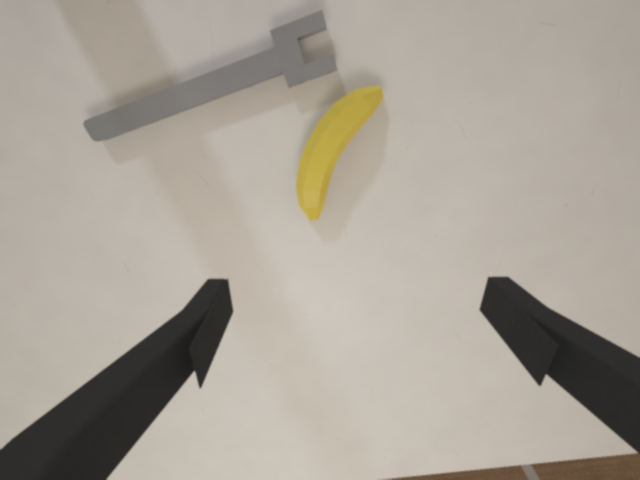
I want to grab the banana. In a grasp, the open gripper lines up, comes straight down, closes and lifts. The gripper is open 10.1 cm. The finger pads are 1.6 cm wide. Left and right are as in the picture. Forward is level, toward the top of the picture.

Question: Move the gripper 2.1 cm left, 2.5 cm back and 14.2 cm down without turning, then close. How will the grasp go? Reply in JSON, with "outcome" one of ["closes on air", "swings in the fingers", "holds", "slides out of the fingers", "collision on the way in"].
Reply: {"outcome": "slides out of the fingers"}

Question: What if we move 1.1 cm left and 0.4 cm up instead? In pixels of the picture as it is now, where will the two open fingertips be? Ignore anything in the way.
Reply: (199, 301) and (460, 299)

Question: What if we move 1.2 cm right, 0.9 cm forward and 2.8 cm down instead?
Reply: (270, 245) and (482, 243)
